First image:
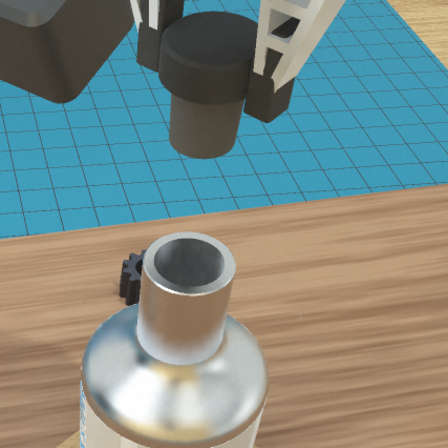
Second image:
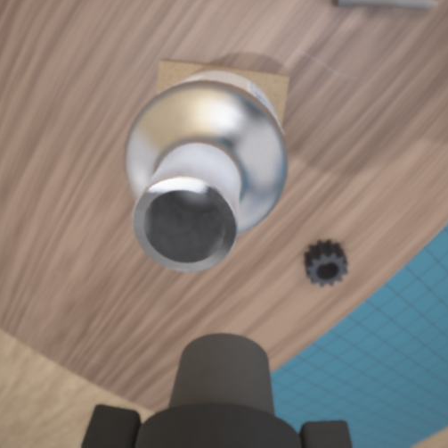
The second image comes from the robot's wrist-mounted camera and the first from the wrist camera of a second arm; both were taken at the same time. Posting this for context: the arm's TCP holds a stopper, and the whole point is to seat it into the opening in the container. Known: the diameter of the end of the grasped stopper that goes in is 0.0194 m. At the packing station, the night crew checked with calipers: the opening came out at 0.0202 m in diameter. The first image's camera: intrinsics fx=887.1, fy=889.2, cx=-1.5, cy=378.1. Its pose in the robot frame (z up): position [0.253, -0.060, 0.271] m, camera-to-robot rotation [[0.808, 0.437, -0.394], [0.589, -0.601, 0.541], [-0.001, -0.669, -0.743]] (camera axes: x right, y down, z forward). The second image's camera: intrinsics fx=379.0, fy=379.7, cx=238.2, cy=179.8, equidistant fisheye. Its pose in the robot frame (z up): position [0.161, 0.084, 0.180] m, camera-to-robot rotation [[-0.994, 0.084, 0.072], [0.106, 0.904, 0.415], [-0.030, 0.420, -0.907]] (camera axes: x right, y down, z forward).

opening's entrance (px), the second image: (183, 228)
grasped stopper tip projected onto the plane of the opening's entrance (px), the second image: (229, 287)
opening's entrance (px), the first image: (189, 261)

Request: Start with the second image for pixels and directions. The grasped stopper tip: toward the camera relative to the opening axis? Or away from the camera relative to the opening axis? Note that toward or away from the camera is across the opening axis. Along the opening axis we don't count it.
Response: away

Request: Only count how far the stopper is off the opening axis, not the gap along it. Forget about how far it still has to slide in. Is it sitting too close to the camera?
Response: No
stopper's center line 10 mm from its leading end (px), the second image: (222, 402)
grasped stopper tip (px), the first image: (201, 138)
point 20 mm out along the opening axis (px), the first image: (196, 207)
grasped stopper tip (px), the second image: (224, 364)
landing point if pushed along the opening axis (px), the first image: (191, 214)
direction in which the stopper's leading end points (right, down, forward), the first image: [0.06, 0.63, 0.77]
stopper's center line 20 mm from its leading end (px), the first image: (210, 74)
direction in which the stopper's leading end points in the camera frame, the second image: [0.02, -0.35, 0.94]
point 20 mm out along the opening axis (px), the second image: (168, 274)

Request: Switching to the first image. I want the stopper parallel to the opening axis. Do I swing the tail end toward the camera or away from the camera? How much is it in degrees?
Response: 0°

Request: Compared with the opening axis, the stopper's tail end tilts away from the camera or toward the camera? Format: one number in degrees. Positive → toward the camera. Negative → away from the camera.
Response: 0
